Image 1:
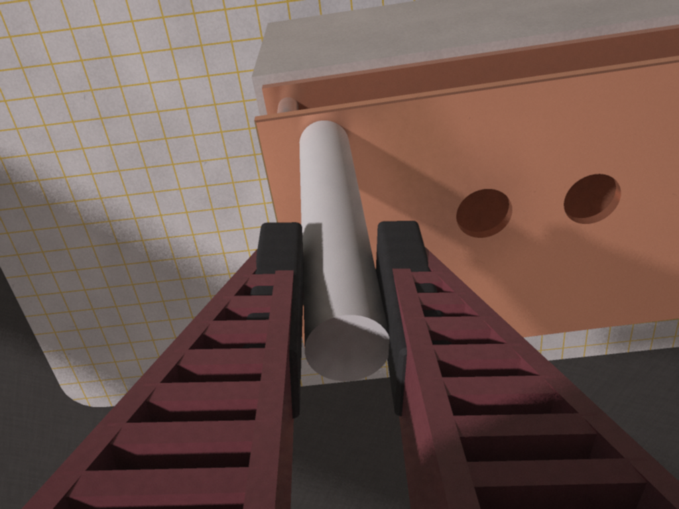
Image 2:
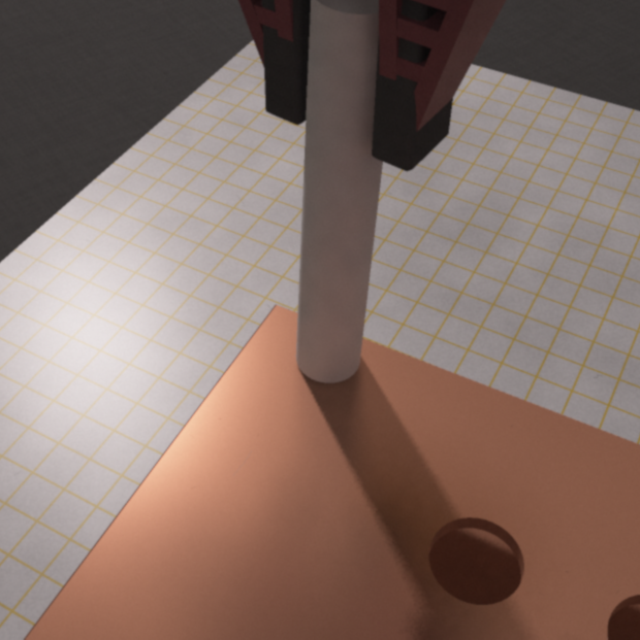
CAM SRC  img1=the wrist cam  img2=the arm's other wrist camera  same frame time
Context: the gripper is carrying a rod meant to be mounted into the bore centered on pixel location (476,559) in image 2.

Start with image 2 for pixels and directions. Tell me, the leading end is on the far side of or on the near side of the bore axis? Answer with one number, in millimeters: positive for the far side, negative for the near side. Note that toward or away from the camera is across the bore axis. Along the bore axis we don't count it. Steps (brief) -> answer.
Image 2: leading end at [328, 357], bore at [476, 559]
Image 1: leading end at [324, 144], bore at [484, 213]
Let g be the gap along the axis, d the offset away from image 2's camera, and s the offset to the right in image 2
s ≈ -25.4 mm
In image 2 it looks 23.9 mm out along the axis: 0.5 g + 0.85 d + 0.16 s = 23.9
In image 1 it looks -28.1 mm out along the axis: 0.54 g - 0.84 d + 0.03 s = -28.1
Solving: g = 0.3 mm, d = 32.7 mm
=> 32.7
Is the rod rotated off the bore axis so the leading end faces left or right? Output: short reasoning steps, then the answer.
Leading end at [328, 357]
50 mm back along its center line: [347, 109]
If it were straight, that would be at [334, 107]
The difference has a component of 13.6 px right
At about 7.67 px/mm, that's 13.6 / 7.67 = 1.8 mm
Its back end leans asin(1.8 / 50) = 2° that way, so its leading end points left
=> left
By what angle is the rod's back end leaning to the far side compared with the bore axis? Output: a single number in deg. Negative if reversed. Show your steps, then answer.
If it were straight, the rod would be seen about 40° from end-on
It's seen about 40° from end-on
Its back end leans 40 - 40 = 0°
=> 0
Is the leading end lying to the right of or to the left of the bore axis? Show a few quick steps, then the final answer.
Leading end at [328, 357], bore at [476, 559]
Gap along the axis ≈ 0.3 mm
Pushed straight in, it lands at [328, 358]
Its miss has a component of 167.9 px left
Scale that way ≈ 6.62 px/mm
Offset = 167.9 / 6.62 = 25.4 mm
=> left
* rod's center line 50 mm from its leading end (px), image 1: [339, 272]
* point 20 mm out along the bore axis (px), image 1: [506, 260]
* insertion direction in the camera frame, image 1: [-0.03, -0.54, 0.84]
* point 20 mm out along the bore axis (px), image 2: [496, 478]
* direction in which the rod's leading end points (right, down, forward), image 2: [-0.04, 0.73, 0.69]
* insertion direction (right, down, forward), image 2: [0.00, 0.73, 0.68]
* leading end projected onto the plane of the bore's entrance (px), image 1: [324, 143]
